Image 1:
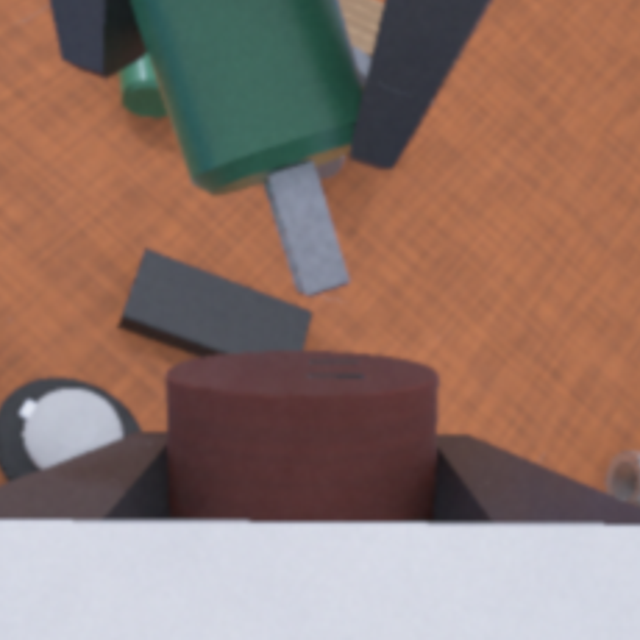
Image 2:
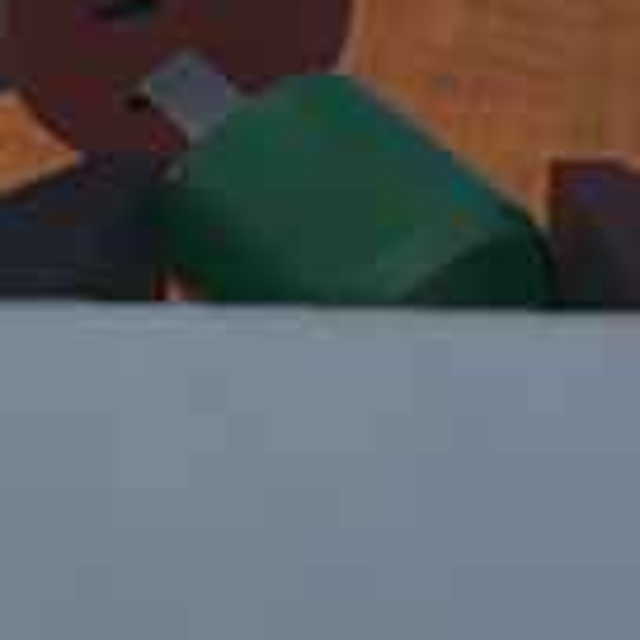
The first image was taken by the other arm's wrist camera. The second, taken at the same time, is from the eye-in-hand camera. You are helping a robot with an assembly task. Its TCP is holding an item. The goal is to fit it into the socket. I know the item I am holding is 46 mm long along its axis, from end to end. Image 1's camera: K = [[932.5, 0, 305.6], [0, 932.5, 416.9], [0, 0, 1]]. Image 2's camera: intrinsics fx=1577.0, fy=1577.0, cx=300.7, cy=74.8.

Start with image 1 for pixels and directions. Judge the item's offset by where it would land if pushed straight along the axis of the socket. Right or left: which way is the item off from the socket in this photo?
It's off to the left.

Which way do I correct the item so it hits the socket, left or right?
right

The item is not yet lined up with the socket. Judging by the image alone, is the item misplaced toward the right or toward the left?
Toward the left

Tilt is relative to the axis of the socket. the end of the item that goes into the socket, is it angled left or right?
right

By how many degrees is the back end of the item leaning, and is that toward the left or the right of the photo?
18°, toward the left.

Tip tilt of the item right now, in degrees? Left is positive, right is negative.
-18°
